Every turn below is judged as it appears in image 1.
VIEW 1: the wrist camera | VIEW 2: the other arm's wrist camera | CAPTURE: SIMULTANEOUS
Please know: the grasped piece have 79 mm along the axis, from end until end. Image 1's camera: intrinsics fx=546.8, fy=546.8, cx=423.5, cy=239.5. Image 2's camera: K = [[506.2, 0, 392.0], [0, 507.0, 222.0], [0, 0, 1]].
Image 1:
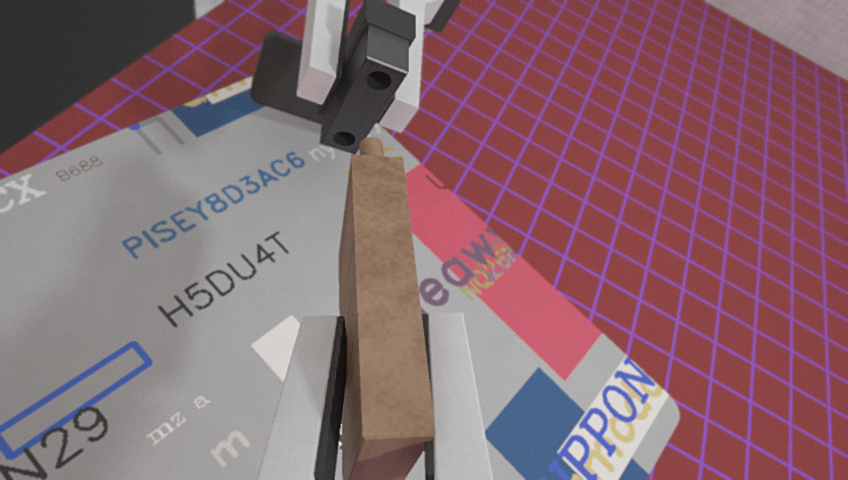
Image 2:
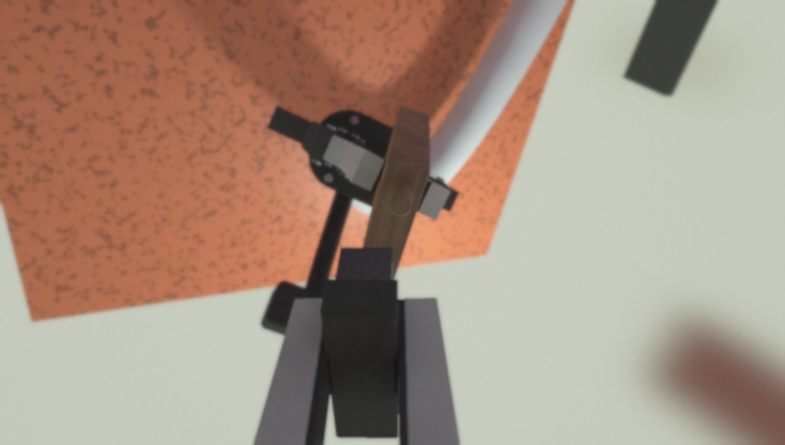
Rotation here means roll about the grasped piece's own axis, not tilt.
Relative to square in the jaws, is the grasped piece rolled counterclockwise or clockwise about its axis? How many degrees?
11 deg clockwise
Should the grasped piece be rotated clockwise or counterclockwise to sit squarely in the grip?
counterclockwise
